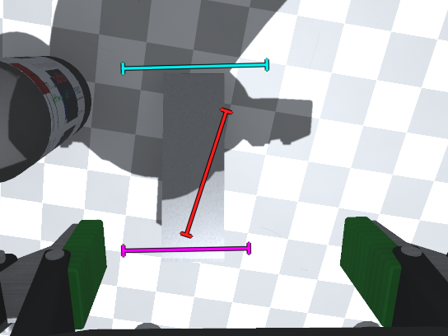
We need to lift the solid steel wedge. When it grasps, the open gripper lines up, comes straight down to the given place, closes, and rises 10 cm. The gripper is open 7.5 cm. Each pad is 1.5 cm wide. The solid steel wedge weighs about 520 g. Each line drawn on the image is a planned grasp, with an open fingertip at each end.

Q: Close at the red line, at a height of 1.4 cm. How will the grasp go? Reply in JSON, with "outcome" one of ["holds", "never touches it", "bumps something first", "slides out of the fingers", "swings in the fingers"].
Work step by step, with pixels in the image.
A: Open fingertips: (186, 234) and (226, 111)
Way in: a finger hits the solid steel wedge at (186, 258).
Answer: {"outcome": "bumps something first"}
